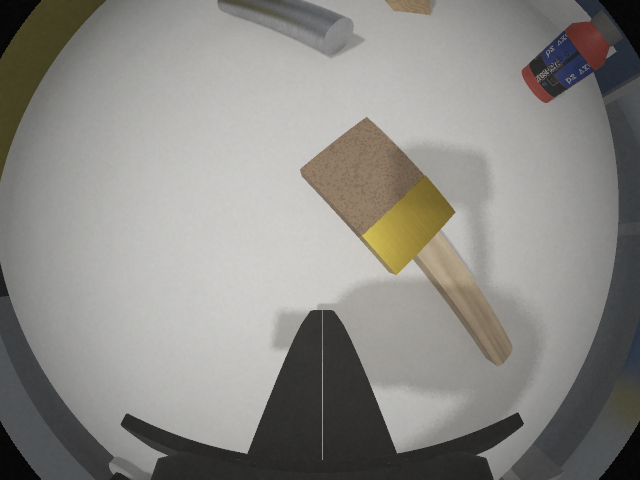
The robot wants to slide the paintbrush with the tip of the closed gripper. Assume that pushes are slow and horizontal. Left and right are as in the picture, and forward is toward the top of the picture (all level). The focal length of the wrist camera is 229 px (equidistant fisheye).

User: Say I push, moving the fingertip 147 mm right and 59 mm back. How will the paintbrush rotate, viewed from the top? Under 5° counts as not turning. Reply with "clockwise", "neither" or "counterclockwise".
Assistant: neither

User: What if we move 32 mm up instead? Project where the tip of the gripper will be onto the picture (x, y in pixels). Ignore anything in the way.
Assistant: [322, 335]

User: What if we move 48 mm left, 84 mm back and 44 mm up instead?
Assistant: [228, 470]

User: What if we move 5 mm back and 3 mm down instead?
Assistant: [322, 319]

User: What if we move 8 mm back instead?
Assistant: [322, 326]
